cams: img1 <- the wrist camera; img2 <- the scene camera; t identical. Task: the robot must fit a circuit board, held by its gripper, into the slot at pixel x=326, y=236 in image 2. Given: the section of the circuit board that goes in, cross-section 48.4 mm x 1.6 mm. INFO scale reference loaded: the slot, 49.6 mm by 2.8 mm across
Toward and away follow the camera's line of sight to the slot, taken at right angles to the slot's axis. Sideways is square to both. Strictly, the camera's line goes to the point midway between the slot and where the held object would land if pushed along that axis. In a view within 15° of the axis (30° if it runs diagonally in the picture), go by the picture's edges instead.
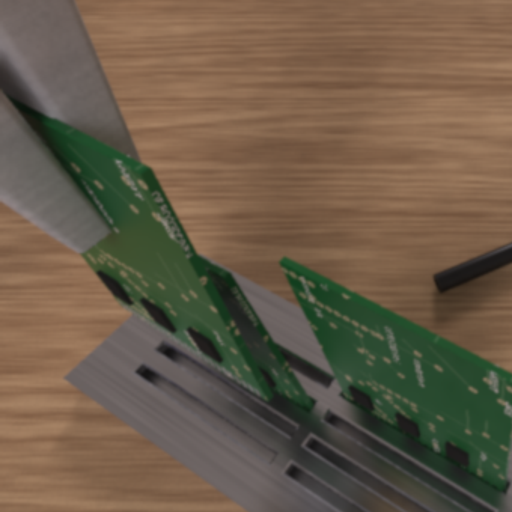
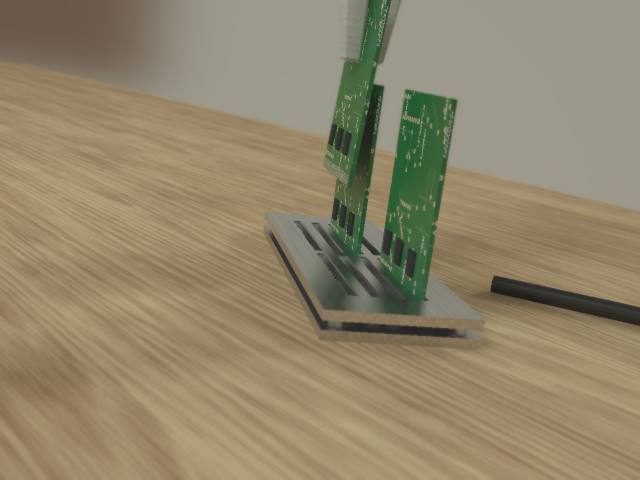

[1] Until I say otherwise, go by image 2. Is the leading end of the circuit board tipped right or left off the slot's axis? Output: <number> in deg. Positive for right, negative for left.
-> -4.1

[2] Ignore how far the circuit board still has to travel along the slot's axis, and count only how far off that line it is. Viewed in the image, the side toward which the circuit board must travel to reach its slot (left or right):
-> Left

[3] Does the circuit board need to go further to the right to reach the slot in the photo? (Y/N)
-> N

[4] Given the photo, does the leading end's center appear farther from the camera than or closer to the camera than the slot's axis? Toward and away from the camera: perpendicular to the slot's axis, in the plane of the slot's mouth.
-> Closer

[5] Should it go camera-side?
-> No.

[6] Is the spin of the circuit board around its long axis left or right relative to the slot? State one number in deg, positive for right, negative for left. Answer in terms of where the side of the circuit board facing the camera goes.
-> -0.6

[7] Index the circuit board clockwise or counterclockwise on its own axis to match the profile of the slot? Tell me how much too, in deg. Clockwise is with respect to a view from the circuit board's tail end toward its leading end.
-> 0.6 degrees counterclockwise
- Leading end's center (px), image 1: (193, 349)
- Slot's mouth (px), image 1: (222, 386)
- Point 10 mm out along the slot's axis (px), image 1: (208, 370)
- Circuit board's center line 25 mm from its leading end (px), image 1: (150, 285)
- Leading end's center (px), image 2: (336, 176)
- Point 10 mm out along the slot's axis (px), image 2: (329, 211)
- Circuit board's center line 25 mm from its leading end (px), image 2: (349, 112)
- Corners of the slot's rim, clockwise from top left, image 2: (311, 222), (318, 223), (342, 252), (335, 251)
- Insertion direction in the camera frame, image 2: [-0.13, 0.97, 0.22]
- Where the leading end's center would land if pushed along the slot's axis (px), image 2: (327, 238)
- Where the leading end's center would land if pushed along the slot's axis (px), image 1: (230, 390)
